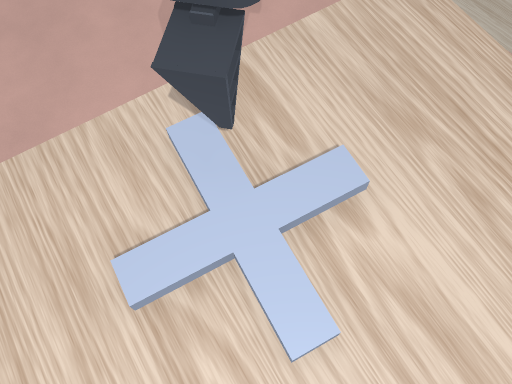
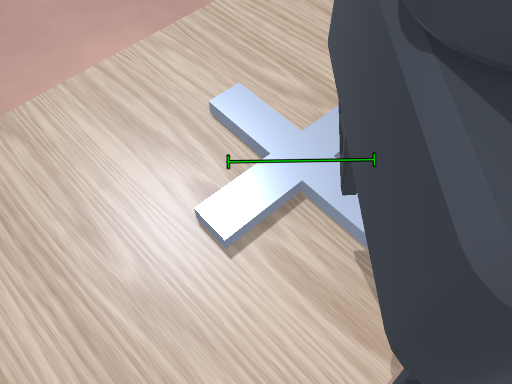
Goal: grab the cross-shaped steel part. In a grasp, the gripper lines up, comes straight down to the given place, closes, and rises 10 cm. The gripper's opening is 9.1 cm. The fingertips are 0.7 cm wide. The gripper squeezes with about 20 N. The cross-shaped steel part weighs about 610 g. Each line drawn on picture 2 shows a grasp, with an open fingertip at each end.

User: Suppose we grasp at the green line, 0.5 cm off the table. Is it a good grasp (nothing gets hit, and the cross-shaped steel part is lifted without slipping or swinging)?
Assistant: Yes.

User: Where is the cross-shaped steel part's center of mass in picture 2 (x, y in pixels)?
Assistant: (301, 160)
